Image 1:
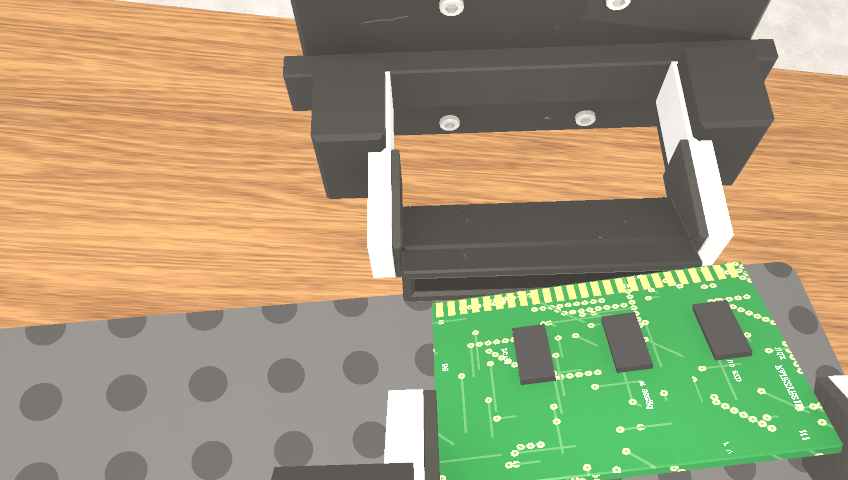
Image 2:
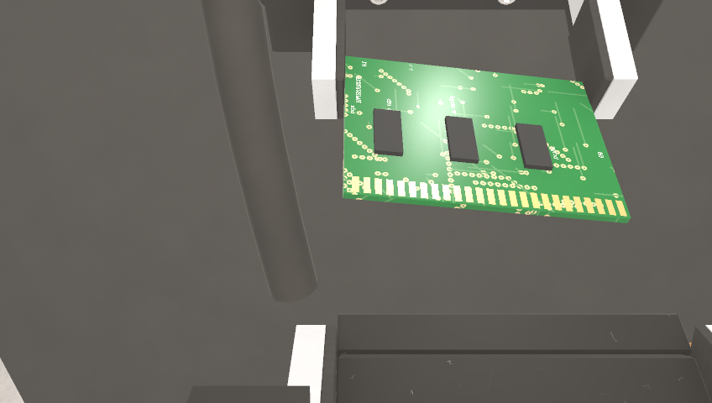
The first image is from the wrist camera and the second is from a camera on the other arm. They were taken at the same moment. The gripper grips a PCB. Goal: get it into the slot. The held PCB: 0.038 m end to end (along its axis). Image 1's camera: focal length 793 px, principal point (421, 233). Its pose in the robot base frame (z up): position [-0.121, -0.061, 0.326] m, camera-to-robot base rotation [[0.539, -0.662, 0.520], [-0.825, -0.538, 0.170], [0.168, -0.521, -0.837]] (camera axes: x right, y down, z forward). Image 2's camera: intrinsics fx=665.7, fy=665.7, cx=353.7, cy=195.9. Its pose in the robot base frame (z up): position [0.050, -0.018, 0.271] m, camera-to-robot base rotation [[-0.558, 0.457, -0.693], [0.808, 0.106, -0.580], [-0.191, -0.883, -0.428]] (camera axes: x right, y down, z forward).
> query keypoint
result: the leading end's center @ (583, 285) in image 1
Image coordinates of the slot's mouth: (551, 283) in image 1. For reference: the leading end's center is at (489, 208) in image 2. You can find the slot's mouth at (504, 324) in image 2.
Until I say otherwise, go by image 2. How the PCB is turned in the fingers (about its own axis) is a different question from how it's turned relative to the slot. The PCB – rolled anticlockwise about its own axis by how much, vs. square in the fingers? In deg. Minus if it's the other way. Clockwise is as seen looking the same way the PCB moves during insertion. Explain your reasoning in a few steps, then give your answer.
Across its leading end, its midline runs from (346, 196) to (626, 220)
Square in the fingers, that would run from (345, 208) to (633, 208)
So it's rolled about 8° anticlockwise
Final answer: 8
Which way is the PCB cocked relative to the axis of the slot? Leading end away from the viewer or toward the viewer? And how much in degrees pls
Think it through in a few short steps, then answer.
Leading end at (489, 208)
30 mm back along its center line: (469, 96)
If it were straight, that would be at (469, 96)
The difference has a component of 0.4 px toward the viewer
At about 3.73 px/mm, that's 0.4 / 3.73 = 0.1 mm
Its back end leans asin(0.1 / 30) = 0° that way
Final answer: 0°
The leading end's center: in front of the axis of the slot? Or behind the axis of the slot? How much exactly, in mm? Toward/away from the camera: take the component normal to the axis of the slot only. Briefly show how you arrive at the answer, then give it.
Image 2: leading end at (489, 208), slot at (504, 324)
Image 1: leading end at (583, 285), slot at (551, 283)
Let g be the gap along the axis, d the offset away from image 2's camera, and s the offset to the right in image 2
s ≈ 0.8 mm
In image 2 it looks 19.8 mm out along the axis: 0.87 g - 0.5 d = 19.8
In image 1 it looks 1.5 mm out along the axis: 0.65 g + 0.67 d - 0.36 s = 1.5
Solving: g = 15.6 mm, d = -12.5 mm
Final answer: 12.5 mm in front
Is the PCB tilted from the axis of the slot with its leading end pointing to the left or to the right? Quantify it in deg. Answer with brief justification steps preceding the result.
Leading end at (489, 208)
30 mm back along its center line: (469, 96)
If it were straight, that would be at (469, 96)
The difference has a component of 0.1 px to the right
At about 5.0 px/mm, that's 0.1 / 5.0 = 0.0 mm
Its back end leans asin(0.0 / 30) = 0° that way
Final answer: 0°
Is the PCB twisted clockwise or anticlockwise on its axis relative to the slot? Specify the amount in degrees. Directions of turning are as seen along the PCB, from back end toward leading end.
8° anticlockwise
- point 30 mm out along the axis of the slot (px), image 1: (578, 400)
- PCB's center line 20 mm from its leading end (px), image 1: (608, 371)
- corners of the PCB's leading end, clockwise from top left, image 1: (435, 301), (736, 260), (735, 268), (436, 308)
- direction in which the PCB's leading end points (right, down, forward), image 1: [-0.01, -0.58, 0.81]
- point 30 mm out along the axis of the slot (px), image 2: (482, 194)
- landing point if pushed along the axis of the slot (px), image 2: (502, 284)
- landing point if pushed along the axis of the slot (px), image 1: (568, 231)
